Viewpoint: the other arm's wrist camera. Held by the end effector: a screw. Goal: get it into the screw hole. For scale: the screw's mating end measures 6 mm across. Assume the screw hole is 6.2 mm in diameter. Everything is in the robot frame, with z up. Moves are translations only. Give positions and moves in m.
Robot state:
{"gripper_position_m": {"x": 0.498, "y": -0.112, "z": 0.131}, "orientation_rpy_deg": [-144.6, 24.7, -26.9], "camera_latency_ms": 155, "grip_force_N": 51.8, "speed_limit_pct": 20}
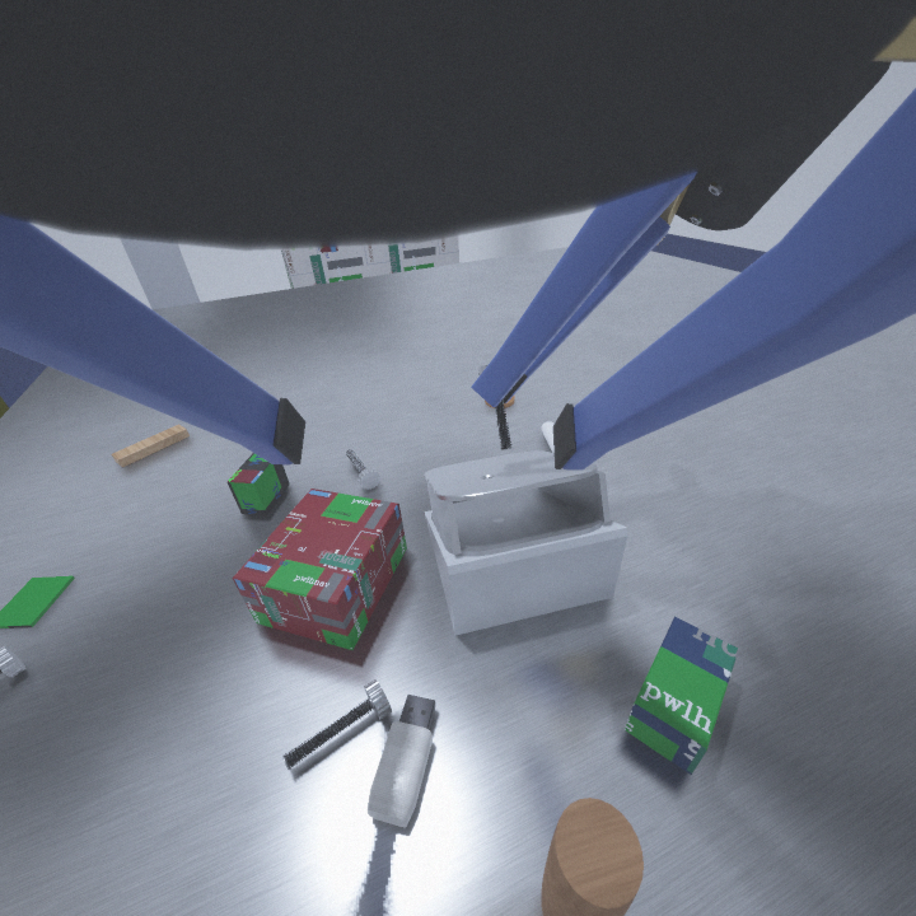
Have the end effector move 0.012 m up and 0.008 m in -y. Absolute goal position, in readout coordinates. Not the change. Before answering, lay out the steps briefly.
Now at {"x": 0.498, "y": -0.112, "z": 0.131}
Move by {"x": 0.000, "y": -0.008, "z": 0.012}
x: 0.498 + 0.000 = 0.498
y: -0.112 - 0.008 = -0.120
z: 0.131 + 0.012 = 0.143
Final answer: {"x": 0.498, "y": -0.120, "z": 0.143}
